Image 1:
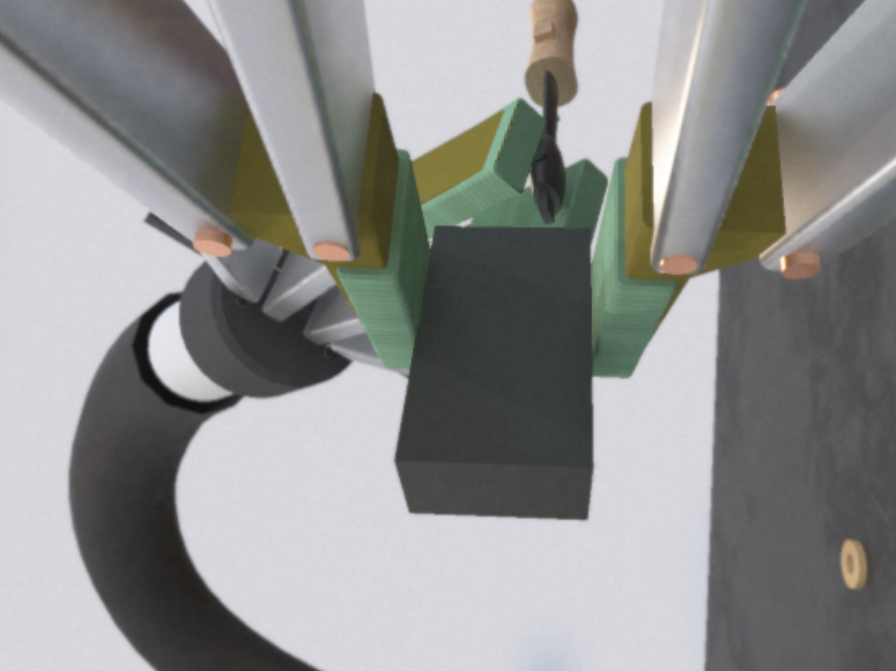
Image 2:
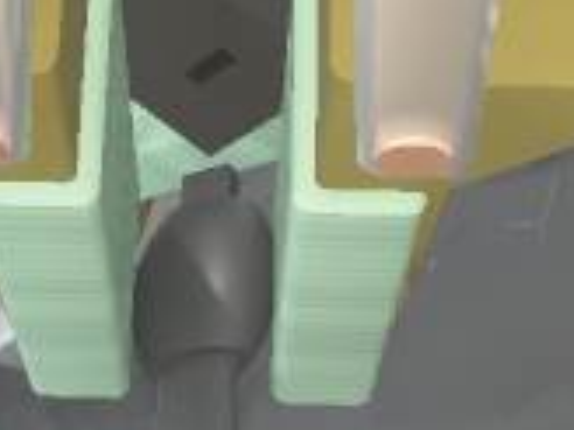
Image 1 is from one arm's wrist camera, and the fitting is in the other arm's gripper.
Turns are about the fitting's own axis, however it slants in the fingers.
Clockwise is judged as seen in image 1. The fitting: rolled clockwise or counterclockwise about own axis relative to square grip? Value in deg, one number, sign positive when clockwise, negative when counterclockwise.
25

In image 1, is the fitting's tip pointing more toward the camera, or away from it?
Toward
